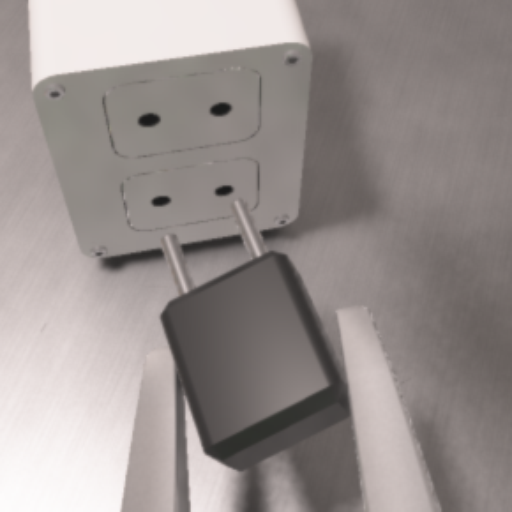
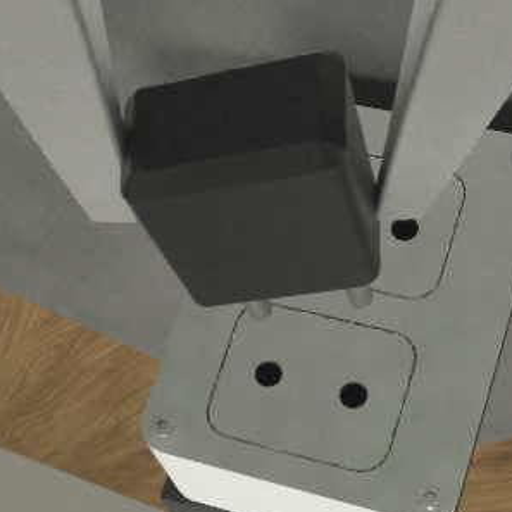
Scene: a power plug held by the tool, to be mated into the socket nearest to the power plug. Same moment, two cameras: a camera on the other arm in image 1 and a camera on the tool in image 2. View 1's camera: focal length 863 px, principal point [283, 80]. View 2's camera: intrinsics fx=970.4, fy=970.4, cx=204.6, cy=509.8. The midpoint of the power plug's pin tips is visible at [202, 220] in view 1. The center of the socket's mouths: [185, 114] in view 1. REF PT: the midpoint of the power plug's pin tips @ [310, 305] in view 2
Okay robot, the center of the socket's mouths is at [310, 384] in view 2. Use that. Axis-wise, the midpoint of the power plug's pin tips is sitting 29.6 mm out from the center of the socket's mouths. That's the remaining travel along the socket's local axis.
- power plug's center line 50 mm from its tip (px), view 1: [277, 412]
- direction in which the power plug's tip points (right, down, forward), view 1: [-0.37, -0.72, 0.58]
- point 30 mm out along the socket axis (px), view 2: [303, 325]
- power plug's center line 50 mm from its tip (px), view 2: [235, 139]
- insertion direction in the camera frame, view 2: [0.15, 0.24, 0.96]
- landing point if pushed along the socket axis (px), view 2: [317, 366]
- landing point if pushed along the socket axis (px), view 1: [185, 124]

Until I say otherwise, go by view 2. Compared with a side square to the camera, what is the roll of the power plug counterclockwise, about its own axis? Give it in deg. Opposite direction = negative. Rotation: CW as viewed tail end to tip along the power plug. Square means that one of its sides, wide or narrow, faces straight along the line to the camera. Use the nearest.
-21

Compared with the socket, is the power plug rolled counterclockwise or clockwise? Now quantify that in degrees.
counterclockwise, 17°

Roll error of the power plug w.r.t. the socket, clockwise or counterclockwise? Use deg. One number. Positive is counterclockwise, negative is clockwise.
17

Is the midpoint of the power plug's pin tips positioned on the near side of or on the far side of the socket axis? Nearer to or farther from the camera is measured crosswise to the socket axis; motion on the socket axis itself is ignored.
far side

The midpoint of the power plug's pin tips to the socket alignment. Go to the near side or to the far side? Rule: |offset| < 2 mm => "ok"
near side

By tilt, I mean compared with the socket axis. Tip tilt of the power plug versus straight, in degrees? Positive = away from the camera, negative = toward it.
-3°

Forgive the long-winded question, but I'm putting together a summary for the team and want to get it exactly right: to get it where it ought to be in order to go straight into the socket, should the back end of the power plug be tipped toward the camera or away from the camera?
Toward

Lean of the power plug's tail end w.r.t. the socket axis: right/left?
left
